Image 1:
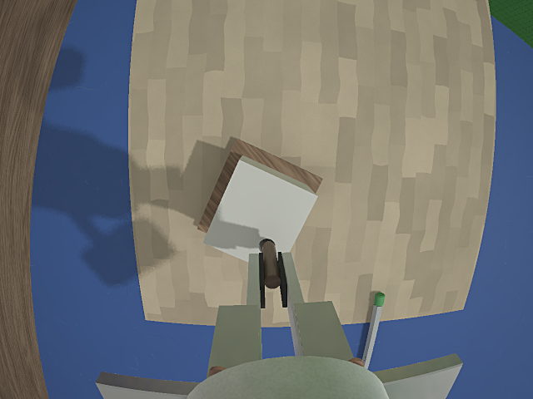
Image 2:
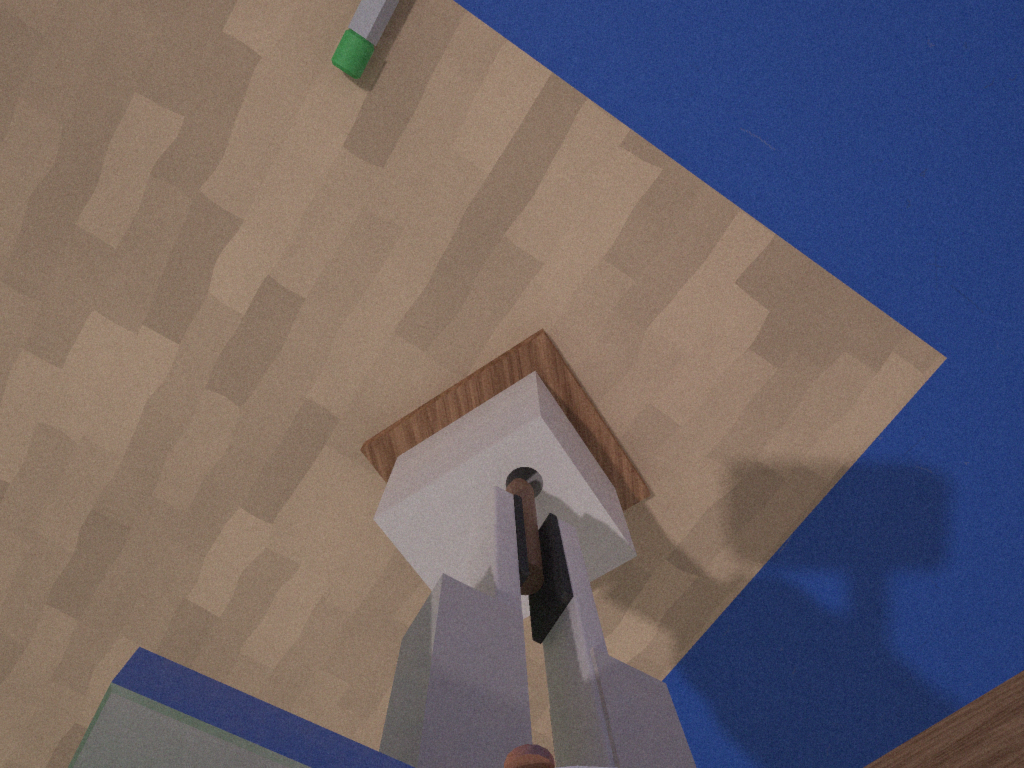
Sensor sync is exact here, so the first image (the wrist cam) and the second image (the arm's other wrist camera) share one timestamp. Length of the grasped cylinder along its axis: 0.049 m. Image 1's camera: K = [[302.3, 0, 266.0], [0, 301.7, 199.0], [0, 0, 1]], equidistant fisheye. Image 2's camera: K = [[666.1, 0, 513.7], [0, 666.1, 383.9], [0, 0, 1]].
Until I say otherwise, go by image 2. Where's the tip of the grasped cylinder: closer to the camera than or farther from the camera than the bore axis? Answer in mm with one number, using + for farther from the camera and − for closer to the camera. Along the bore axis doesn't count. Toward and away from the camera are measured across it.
0.6
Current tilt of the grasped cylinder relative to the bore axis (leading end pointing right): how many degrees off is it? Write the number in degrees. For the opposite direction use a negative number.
-1
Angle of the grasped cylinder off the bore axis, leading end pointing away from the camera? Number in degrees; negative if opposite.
2
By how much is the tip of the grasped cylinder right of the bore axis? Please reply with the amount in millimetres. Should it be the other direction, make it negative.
-1.6
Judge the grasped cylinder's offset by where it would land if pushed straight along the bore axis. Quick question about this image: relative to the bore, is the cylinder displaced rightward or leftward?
It's displaced leftward.
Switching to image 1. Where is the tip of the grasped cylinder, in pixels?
(268, 244)
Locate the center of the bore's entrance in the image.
(266, 246)
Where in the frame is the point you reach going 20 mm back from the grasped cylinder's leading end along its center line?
(270, 257)
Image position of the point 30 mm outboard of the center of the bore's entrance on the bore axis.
(268, 265)
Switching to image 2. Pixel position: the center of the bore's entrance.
(524, 483)
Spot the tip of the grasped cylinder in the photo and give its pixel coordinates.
(518, 486)
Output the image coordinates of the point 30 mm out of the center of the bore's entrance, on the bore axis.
(526, 538)
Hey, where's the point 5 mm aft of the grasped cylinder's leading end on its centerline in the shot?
(519, 493)
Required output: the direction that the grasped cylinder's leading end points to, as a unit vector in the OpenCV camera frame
[-0.02, -0.28, 0.96]
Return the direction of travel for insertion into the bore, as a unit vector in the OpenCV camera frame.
[0.00, -0.31, 0.95]
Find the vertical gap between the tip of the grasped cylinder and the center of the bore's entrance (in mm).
0.2
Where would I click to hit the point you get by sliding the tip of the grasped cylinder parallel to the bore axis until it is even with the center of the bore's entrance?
(518, 485)
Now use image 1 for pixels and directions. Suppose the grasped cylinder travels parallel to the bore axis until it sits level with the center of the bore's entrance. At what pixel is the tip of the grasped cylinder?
(268, 244)
